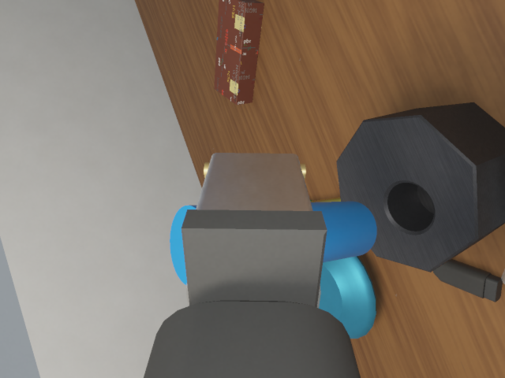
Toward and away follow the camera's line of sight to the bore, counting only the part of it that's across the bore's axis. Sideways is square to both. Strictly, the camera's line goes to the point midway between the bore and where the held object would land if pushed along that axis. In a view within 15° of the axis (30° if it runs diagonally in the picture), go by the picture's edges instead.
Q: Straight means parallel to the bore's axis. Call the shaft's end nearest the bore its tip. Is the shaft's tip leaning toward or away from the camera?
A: It's leaning away from the camera.
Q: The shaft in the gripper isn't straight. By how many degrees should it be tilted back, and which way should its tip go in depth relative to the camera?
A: 13°, tip toward the camera
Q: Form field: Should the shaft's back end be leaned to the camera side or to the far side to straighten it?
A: The back end should be leaned 13° to the far side.
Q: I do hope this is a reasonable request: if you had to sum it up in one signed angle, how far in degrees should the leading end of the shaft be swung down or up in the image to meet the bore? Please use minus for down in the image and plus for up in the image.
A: +10°
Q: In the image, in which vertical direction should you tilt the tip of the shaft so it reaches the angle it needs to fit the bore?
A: Up
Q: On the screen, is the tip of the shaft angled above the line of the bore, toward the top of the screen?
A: No
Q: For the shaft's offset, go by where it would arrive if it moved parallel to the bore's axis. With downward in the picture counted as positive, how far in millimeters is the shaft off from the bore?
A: -2 mm
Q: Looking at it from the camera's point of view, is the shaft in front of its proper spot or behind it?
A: front
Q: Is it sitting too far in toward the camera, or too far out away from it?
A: Too far in toward the camera
